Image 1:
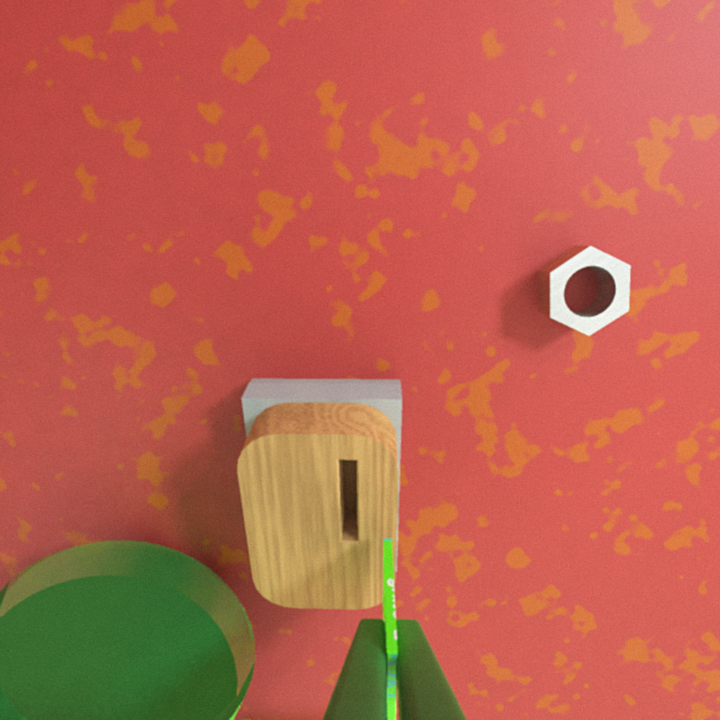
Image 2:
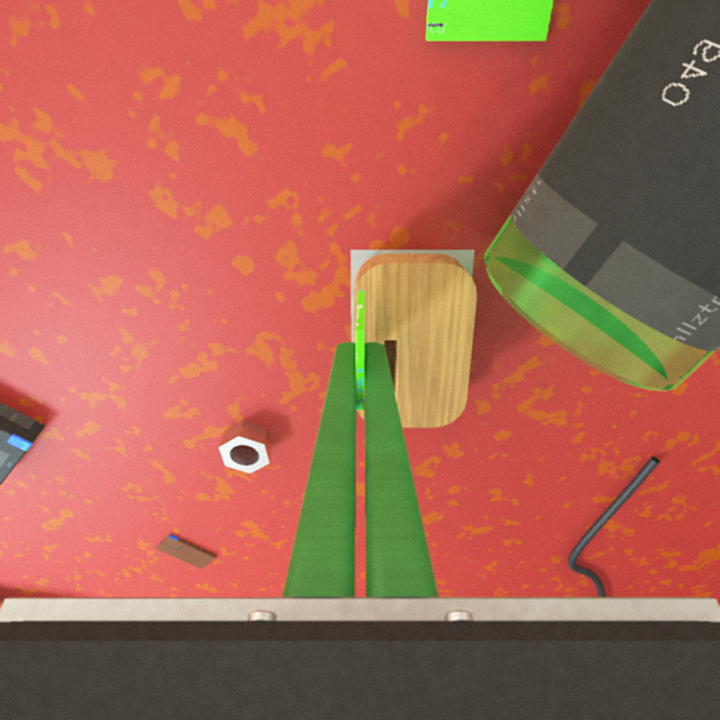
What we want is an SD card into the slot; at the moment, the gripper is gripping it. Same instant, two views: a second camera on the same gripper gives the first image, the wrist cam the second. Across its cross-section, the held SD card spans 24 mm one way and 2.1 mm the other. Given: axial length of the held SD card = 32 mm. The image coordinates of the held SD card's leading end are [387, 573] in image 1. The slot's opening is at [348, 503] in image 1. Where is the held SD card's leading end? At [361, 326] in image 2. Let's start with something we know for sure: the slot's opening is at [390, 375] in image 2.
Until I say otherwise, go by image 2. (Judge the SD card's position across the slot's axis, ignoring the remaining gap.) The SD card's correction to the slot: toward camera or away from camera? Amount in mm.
Away from camera, 20.5 mm.

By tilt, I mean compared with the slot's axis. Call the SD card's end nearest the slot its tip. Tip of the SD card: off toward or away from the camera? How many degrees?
Toward, 2.8°

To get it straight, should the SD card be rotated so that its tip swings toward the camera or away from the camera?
Away from the camera

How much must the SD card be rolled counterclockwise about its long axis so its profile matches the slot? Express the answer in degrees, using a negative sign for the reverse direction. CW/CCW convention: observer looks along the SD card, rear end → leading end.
0.0

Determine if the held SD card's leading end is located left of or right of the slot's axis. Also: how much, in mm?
left, 8.3 mm
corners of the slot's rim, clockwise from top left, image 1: [338, 460], [356, 461], [357, 542], [341, 541]
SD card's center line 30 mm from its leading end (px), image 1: [390, 684]
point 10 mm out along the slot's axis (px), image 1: [346, 532]
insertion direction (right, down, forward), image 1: [0.03, -0.44, 0.90]
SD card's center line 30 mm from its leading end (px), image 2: [360, 368]
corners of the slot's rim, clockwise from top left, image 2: [384, 340], [397, 340], [395, 409], [382, 409]
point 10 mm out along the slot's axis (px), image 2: [391, 388]
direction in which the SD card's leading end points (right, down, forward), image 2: [0.01, -0.46, 0.89]
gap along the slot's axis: 4.4 mm
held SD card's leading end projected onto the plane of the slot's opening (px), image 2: [361, 321]
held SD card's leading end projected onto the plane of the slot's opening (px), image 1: [386, 560]

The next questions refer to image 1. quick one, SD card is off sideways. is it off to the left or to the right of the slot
to the right

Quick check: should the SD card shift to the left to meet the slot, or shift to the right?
It should shift to the left.
